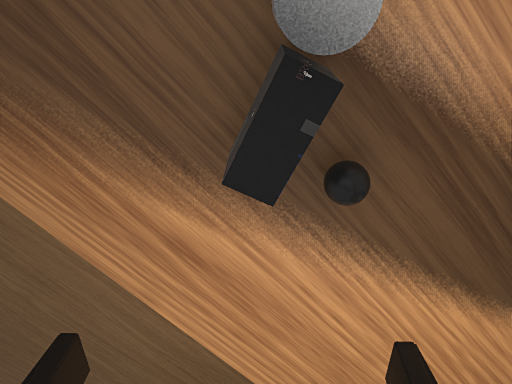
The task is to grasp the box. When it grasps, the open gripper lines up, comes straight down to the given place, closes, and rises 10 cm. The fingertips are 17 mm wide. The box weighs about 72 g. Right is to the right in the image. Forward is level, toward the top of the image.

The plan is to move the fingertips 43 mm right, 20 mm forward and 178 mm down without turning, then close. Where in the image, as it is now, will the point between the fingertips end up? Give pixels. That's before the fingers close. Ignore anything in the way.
(310, 139)

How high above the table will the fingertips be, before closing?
37 mm

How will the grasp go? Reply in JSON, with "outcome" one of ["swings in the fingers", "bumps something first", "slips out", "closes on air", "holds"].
{"outcome": "bumps something first"}
